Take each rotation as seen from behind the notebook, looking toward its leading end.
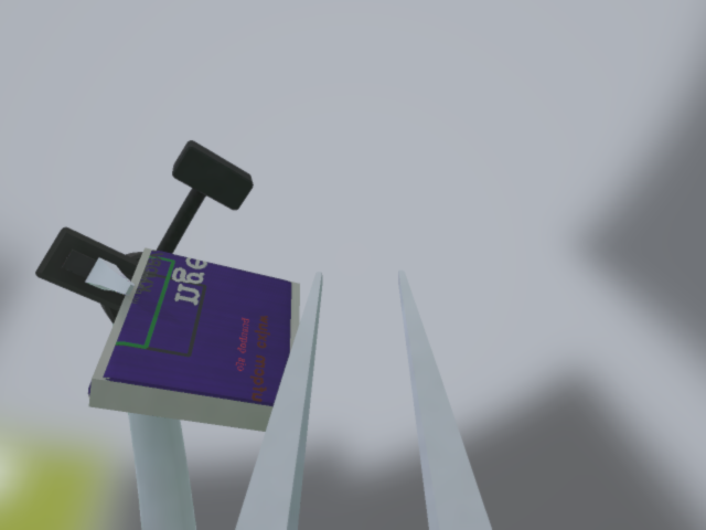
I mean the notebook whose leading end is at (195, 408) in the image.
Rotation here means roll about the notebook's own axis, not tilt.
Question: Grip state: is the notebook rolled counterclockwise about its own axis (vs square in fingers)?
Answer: no
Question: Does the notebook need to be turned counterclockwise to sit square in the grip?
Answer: yes
